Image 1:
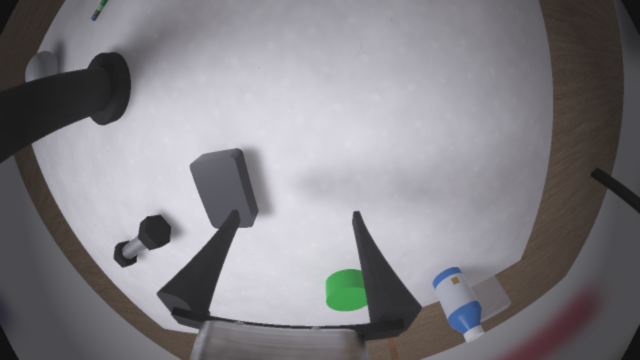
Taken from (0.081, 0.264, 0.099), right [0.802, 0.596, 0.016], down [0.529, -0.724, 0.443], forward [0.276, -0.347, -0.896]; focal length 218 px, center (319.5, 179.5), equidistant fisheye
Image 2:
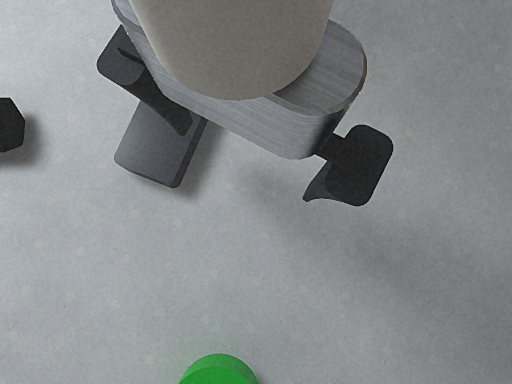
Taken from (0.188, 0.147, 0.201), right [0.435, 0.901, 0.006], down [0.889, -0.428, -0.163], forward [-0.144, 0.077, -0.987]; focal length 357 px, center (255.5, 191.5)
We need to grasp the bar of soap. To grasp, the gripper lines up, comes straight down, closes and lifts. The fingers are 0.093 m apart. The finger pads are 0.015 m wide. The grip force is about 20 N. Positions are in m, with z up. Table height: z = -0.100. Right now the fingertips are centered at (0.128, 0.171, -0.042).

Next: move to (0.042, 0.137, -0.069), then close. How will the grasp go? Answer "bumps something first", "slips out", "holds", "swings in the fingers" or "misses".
misses

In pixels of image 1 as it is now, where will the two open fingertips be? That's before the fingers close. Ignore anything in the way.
(165, 176) and (247, 175)

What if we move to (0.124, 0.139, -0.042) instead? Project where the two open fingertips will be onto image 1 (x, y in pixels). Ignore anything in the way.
(222, 235) and (325, 238)

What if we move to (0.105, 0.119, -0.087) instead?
(215, 211) and (296, 213)

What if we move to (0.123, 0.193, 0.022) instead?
(216, 252) and (389, 254)

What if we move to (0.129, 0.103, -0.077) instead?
(225, 235) and (307, 239)
